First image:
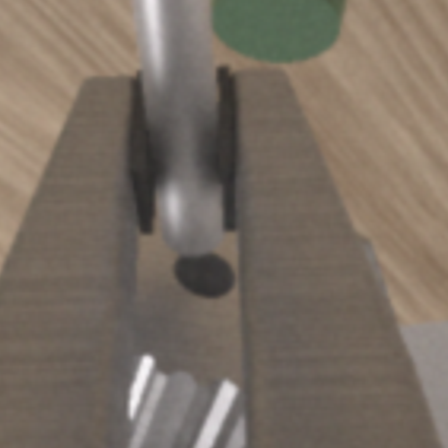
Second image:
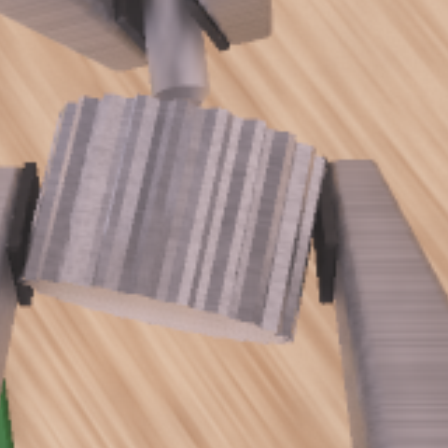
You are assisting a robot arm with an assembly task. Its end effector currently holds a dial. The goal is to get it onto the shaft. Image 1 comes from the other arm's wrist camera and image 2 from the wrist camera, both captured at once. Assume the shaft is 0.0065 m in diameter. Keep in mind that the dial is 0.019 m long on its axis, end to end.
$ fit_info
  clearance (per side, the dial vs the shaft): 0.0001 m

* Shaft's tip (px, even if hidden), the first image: (194, 237)
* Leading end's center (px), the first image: (204, 273)
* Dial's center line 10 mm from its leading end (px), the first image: (181, 332)
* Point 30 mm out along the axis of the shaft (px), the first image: (209, 394)
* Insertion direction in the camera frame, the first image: [-0.07, -0.69, -0.72]
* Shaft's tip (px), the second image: (182, 105)
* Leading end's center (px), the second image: (191, 142)
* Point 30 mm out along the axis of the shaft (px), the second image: (215, 377)
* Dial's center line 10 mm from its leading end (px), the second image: (172, 231)
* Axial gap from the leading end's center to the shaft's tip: 5 mm
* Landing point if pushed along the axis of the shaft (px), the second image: (186, 101)
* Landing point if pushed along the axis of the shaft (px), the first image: (202, 245)
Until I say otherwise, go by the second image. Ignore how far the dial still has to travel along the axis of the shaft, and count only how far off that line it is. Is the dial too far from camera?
No
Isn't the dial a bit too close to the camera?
Yes
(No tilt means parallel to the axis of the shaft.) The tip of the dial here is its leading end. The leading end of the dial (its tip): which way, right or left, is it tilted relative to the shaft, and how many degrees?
Right, 19°
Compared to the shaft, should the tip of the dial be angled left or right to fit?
Left.
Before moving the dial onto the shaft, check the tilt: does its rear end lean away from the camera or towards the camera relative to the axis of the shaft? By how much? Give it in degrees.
0°
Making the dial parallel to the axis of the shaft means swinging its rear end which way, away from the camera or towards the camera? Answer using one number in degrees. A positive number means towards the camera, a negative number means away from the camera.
0
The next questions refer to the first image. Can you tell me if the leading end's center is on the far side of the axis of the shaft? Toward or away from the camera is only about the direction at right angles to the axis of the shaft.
No
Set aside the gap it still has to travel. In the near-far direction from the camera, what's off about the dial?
It's too near the camera.
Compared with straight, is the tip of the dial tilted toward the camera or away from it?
The tip is tilted 4° away from the camera.
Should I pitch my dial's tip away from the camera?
No.
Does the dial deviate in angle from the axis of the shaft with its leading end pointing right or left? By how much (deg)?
18° right
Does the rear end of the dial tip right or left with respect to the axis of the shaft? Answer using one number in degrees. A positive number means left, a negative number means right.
18
